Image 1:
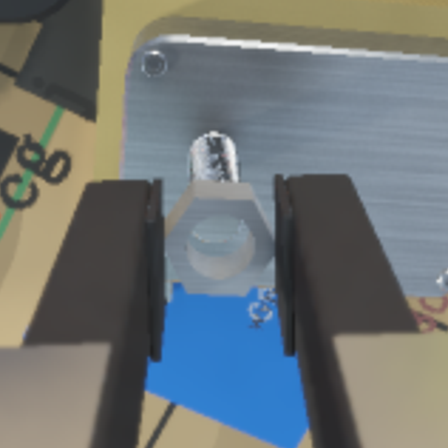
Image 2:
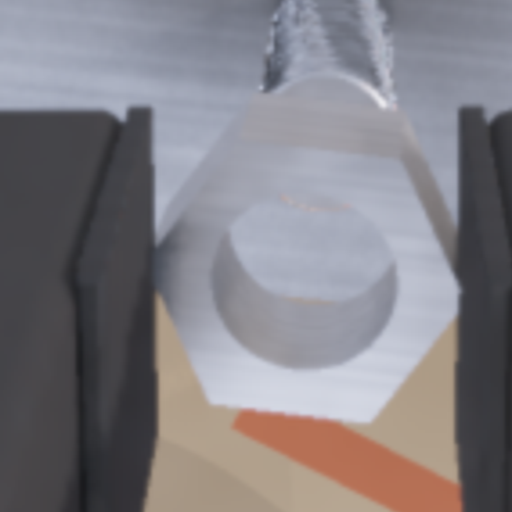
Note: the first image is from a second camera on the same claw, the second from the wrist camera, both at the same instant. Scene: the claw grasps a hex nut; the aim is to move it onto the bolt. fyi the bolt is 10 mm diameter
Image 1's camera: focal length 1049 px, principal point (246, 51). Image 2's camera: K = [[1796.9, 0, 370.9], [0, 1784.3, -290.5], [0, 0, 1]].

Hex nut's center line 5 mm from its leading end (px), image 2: (309, 256)
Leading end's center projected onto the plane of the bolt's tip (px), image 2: (317, 178)
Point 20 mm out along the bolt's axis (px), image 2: (318, 253)
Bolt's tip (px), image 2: (324, 142)
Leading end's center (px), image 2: (315, 222)
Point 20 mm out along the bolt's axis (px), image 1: (215, 274)
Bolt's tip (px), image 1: (214, 218)
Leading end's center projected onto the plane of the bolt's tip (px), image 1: (216, 205)
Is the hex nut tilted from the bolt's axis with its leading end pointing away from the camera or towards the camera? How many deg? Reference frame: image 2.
Towards, 3 deg
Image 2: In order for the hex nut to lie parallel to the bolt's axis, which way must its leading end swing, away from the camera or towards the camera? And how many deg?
Away, 3 deg
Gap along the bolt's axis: 8.4 mm
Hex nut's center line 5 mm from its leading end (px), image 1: (219, 238)
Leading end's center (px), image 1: (217, 226)
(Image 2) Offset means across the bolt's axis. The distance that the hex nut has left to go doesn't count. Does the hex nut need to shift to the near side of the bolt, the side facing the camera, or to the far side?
near
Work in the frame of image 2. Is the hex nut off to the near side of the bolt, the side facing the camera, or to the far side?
far
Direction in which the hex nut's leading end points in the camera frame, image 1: [-0.09, -0.22, 0.97]
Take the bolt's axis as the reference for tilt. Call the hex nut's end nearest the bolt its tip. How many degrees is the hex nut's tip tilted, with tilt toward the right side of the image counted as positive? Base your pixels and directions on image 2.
3°
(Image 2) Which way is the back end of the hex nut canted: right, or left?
It's canted left.
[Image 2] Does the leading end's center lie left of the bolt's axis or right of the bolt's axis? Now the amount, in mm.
Left, 0.3 mm
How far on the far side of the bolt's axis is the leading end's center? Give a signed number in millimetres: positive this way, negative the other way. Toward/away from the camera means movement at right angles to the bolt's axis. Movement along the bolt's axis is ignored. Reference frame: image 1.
-2.4
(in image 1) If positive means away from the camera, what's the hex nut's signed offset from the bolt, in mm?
-2.4 mm
